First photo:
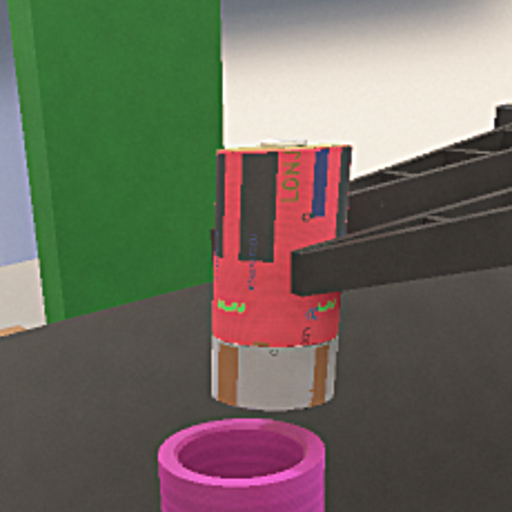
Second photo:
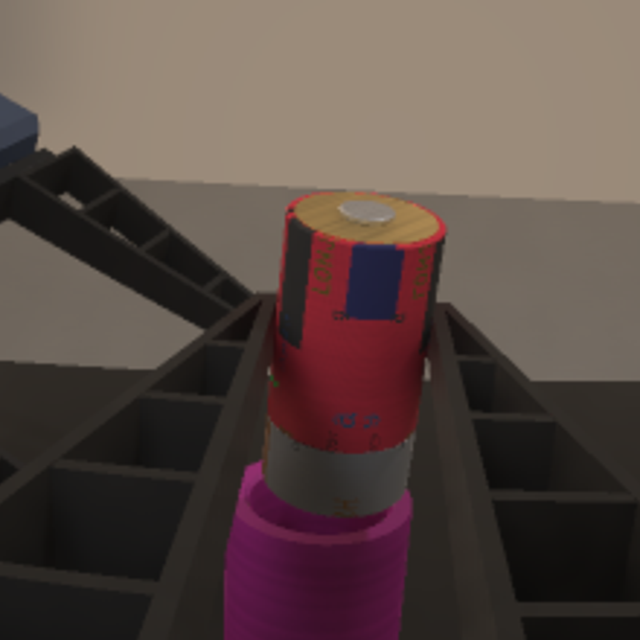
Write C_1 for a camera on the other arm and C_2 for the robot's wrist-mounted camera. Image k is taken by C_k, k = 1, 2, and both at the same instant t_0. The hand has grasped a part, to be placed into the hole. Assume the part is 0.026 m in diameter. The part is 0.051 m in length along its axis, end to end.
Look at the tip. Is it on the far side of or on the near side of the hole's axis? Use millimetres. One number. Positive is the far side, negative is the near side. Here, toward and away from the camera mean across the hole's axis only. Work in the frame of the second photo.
-9.7
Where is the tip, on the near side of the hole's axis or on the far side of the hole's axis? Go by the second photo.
Near side
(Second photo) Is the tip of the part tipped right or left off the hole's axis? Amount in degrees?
2.5 deg left
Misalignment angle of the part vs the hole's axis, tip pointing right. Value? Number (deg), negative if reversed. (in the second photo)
-2.5
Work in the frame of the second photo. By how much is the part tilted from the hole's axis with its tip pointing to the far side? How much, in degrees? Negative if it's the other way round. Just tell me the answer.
5.3
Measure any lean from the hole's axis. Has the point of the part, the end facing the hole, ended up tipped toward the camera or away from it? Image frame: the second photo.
Away from it
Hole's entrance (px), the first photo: [240, 449]
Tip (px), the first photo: [271, 394]
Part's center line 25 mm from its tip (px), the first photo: [277, 277]
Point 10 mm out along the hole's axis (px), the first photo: [239, 406]
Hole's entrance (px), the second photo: [319, 496]
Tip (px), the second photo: [334, 476]
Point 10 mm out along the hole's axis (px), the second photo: [322, 450]
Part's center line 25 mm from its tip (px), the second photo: [349, 354]
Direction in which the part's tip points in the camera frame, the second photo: [-0.12, 0.96, 0.27]
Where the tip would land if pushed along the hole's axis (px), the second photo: [331, 522]
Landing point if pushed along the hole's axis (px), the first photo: [271, 435]
